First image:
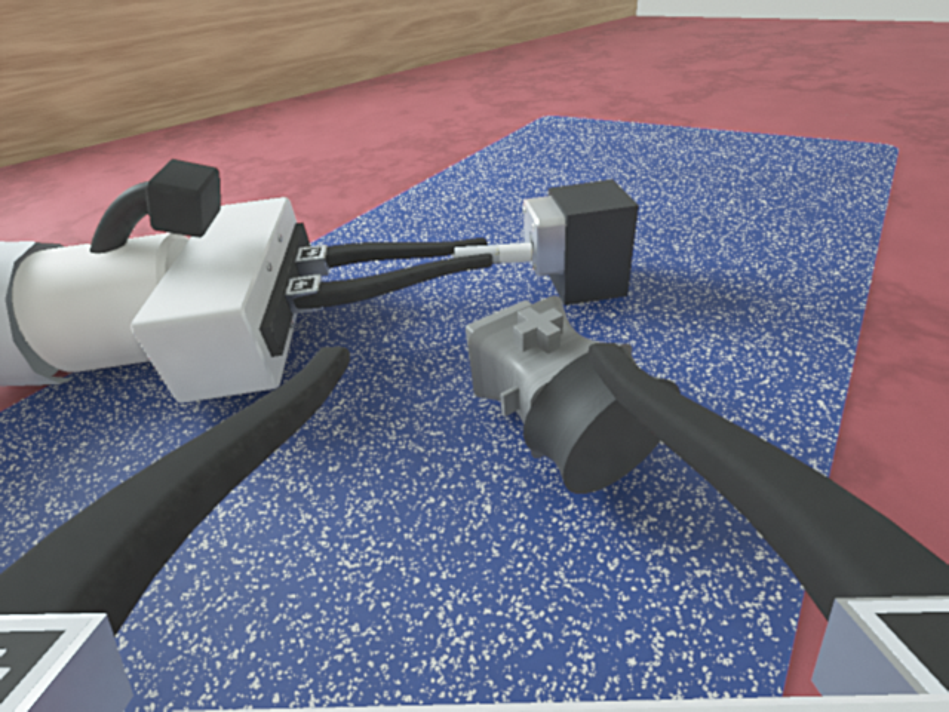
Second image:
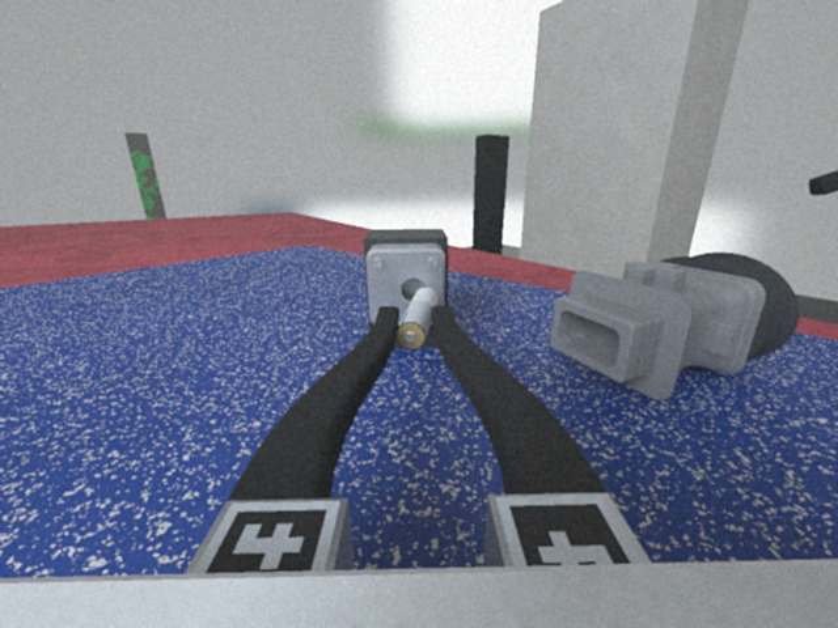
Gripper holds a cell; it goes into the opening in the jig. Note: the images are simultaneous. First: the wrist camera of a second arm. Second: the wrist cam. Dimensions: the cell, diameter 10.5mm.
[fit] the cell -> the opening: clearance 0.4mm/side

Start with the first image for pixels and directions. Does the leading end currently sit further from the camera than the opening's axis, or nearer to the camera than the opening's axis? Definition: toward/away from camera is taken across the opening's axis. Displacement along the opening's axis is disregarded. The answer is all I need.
nearer

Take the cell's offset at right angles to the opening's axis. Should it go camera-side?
No.

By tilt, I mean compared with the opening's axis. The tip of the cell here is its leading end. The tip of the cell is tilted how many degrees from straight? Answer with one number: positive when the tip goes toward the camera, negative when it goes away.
+8°

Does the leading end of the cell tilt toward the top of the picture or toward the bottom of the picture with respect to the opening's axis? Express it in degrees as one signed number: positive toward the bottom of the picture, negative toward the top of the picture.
4

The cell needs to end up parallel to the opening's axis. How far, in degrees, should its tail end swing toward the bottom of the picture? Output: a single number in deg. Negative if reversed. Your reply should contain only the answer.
4

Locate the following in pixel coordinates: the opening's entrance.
(531, 242)

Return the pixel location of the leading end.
(531, 252)

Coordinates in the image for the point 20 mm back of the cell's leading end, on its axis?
(496, 254)

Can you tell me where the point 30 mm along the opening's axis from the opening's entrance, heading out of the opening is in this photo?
(480, 249)

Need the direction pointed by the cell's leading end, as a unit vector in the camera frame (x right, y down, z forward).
[1.00, -0.05, -0.07]

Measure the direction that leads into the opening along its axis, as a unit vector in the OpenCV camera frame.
[0.99, -0.15, 0.05]

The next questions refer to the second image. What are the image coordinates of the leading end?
(426, 298)

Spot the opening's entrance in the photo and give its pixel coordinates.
(413, 290)

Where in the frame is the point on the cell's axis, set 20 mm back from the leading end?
(420, 313)

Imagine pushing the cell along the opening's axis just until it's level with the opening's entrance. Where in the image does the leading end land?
(426, 297)

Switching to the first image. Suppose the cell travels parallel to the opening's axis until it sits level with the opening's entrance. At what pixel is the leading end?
(533, 252)

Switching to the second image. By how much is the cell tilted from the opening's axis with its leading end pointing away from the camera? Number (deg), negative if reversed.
1

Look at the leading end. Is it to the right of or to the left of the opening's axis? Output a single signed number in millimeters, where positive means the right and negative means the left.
5.6

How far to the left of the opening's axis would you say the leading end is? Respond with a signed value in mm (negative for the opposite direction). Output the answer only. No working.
-5.6
